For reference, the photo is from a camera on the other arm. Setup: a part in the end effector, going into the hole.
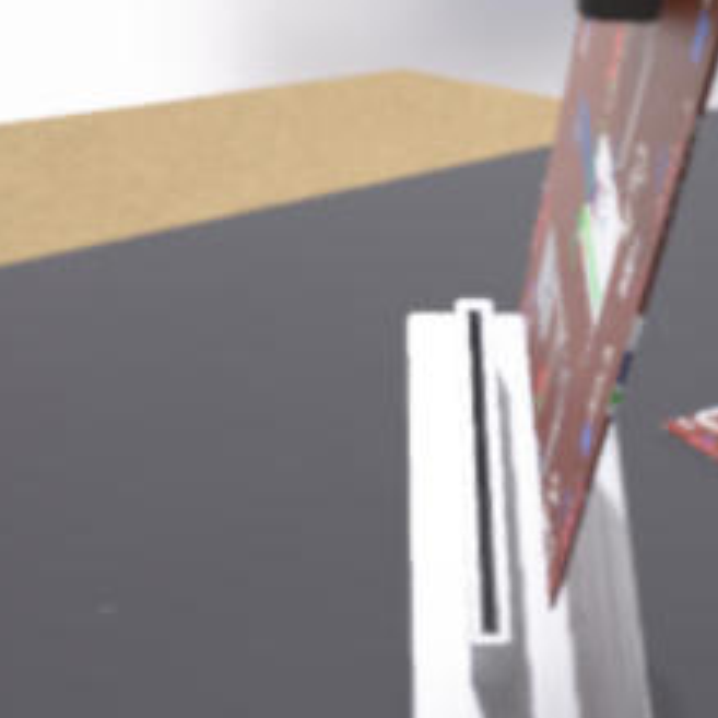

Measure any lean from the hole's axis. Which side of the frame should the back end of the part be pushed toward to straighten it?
Left
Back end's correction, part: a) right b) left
b
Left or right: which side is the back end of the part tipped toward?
Right
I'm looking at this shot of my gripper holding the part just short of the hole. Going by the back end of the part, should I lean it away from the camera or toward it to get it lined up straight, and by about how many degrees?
Toward the camera, 5°
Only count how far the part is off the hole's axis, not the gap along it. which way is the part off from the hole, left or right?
right
